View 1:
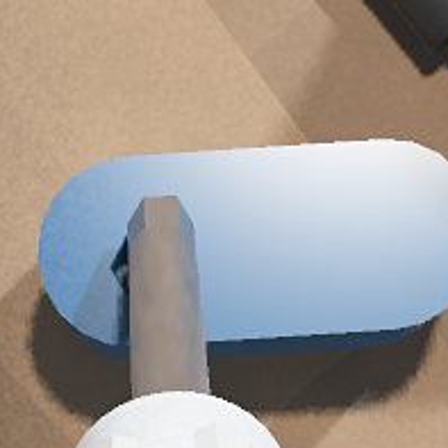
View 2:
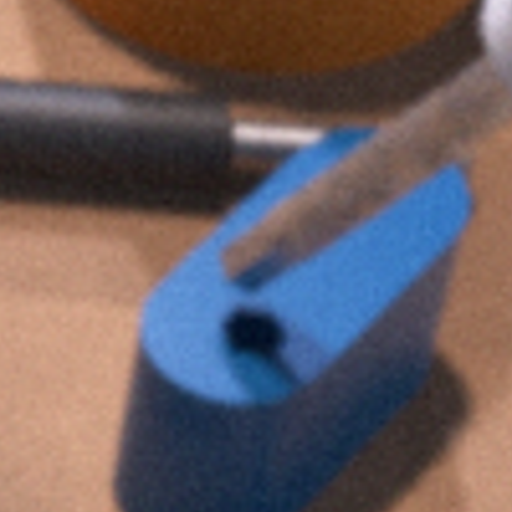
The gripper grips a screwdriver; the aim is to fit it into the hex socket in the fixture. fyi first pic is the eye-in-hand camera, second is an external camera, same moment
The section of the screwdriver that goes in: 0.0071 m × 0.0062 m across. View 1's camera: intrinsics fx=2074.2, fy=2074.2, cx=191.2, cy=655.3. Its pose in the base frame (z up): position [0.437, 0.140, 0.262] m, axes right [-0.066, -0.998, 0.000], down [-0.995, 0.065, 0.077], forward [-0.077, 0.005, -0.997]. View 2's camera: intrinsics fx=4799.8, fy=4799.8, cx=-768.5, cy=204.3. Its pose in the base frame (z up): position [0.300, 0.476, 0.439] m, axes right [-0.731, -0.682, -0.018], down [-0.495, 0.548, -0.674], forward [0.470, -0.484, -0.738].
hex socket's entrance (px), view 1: [145, 265]
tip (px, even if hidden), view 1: [160, 222]
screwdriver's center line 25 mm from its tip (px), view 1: [165, 313]
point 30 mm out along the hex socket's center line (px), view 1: [138, 231]
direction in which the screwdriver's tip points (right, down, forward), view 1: [-0.03, -0.53, 0.84]
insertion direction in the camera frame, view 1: [0.00, -0.08, 1.00]
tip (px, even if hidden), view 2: [243, 266]
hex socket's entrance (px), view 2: [253, 332]
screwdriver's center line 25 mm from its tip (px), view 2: [362, 184]
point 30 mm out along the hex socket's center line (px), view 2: [292, 150]
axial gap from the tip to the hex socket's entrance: 6.5 mm
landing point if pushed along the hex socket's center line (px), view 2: [235, 304]
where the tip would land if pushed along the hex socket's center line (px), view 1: [161, 229]

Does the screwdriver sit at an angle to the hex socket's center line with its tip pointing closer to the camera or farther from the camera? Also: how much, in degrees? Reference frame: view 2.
13.0° farther

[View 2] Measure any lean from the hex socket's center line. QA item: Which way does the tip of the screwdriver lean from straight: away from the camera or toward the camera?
The tip leans 13.0° away from the camera.

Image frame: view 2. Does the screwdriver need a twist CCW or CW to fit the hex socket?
It needs a 3.8° twist CCW.

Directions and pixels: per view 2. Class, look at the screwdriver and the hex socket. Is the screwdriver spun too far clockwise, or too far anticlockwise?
clockwise

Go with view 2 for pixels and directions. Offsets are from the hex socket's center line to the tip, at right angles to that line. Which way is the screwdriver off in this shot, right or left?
It's off to the left.

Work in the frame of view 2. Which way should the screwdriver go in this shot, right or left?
It should go right.

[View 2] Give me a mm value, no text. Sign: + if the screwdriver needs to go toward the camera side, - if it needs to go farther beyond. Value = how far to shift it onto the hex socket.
3.5

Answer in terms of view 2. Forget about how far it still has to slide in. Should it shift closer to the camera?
Yes

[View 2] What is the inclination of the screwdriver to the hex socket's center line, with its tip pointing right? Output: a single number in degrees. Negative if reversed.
-25.0

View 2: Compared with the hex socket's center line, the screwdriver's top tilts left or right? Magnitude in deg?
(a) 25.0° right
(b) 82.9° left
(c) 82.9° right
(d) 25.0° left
a

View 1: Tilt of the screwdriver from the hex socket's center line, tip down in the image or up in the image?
up

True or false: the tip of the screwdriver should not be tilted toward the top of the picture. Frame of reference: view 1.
True
